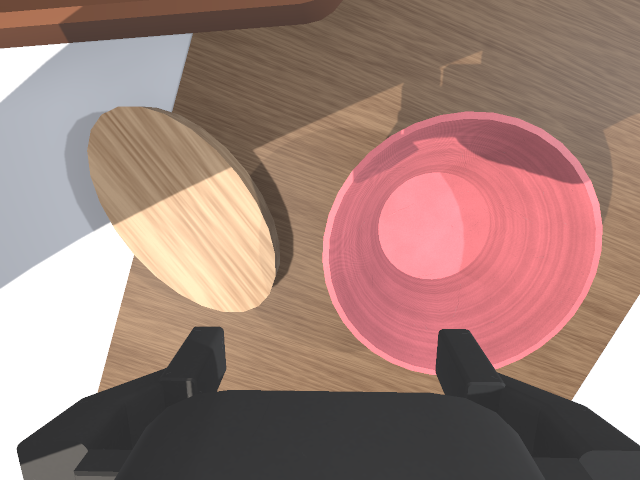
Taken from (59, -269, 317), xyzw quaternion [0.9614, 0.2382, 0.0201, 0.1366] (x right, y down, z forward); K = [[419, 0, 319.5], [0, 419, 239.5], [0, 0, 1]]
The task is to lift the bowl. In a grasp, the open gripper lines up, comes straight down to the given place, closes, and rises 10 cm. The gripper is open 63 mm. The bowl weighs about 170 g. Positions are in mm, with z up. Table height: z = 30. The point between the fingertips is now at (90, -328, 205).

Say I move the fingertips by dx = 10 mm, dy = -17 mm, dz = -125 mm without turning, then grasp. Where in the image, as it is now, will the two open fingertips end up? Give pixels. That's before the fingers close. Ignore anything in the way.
(280, 269) and (386, 269)

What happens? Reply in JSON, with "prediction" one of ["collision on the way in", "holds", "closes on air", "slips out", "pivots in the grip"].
{"prediction": "pivots in the grip"}

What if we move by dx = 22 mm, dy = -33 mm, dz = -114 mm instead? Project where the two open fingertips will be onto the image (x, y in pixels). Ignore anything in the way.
(283, 307) and (391, 308)

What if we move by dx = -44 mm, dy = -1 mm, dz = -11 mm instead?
(105, 274) and (304, 275)

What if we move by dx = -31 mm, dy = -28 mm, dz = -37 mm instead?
(148, 322) and (308, 324)

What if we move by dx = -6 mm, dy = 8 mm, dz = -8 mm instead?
(224, 306) and (427, 308)

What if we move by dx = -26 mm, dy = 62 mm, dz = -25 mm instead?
(251, 118) and (452, 117)

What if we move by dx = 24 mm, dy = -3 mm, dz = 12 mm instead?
(286, 415) and (512, 419)

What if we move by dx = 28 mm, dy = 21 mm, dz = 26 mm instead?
(343, 389) and (616, 393)

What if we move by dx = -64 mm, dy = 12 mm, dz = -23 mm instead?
(78, 202) and (269, 202)
